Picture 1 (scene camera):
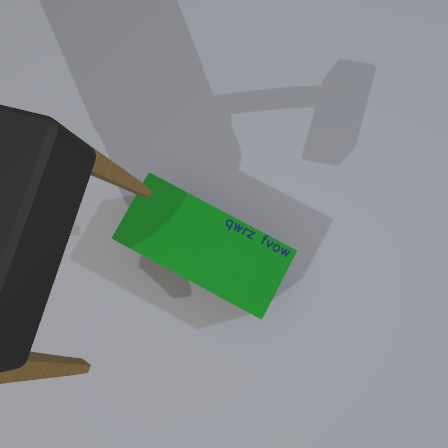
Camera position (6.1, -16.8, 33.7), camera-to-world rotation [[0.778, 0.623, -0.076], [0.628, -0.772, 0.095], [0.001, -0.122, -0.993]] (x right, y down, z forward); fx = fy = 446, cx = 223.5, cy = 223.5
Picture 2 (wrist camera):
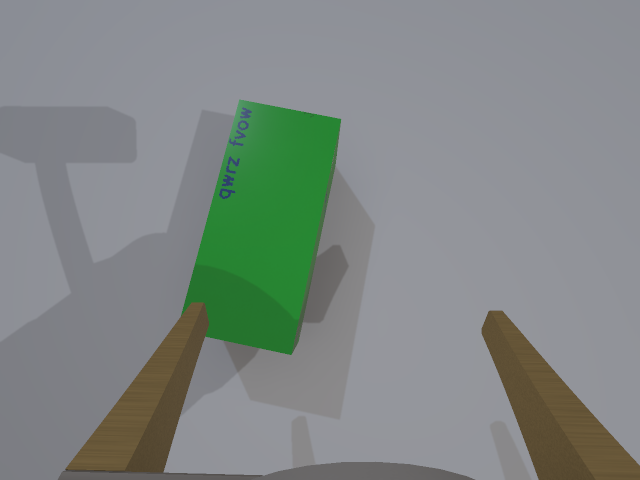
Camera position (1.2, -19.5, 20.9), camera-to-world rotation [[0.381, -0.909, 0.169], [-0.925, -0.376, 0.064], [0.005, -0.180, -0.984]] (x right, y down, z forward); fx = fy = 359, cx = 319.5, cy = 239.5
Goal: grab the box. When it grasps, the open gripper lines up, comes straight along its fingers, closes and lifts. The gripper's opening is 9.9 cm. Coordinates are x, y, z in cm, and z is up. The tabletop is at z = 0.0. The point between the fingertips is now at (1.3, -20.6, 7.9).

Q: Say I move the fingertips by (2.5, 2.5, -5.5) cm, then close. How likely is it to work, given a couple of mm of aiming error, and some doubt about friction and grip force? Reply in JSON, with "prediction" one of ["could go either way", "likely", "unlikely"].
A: {"prediction": "unlikely"}

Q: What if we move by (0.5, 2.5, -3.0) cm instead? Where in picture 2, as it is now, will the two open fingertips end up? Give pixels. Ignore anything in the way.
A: (181, 279) and (404, 285)

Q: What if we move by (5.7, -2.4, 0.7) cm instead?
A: (330, 190) and (606, 198)

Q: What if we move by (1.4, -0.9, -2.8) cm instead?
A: (257, 289) and (484, 295)

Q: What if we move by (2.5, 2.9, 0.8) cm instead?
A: (155, 214) and (436, 222)

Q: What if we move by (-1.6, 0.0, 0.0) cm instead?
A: (186, 357) and (470, 364)

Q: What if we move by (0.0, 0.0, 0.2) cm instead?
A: (205, 312) and (487, 320)

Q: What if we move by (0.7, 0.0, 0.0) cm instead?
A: (215, 293) and (491, 300)

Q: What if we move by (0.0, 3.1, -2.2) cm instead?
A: (156, 283) and (390, 289)
